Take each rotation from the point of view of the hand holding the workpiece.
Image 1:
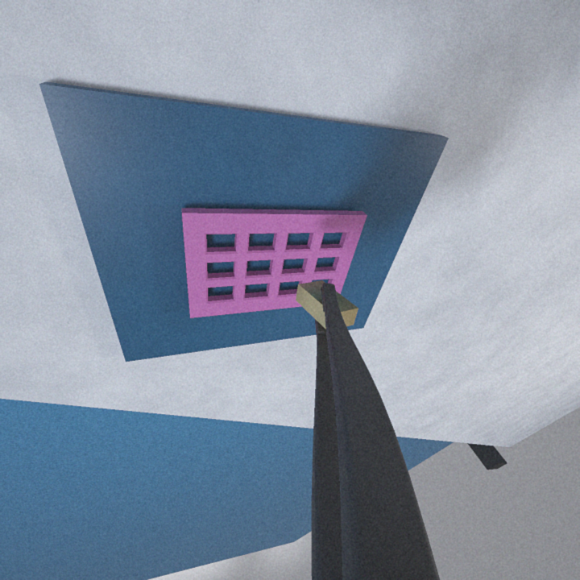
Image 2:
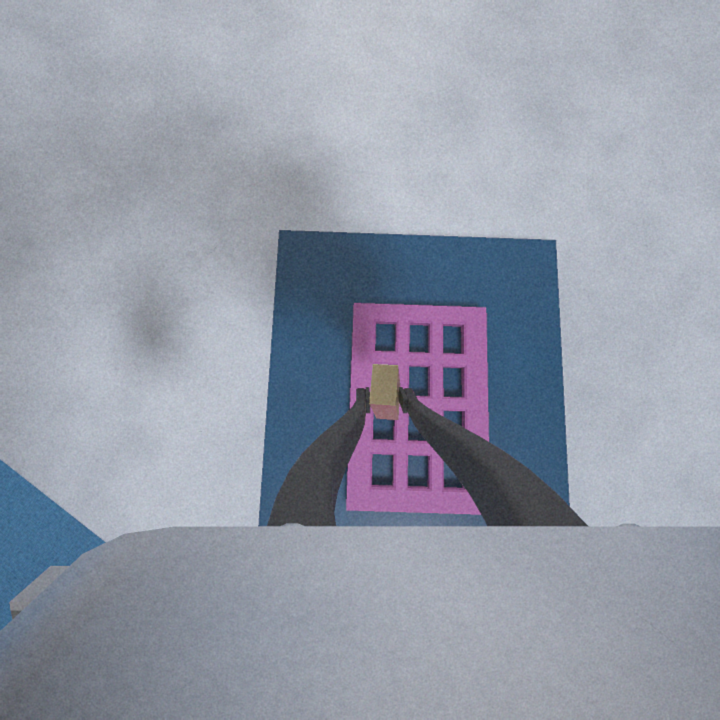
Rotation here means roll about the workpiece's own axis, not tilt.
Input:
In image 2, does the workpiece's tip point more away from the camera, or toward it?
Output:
Away
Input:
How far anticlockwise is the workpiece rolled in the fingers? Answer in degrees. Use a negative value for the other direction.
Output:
-6
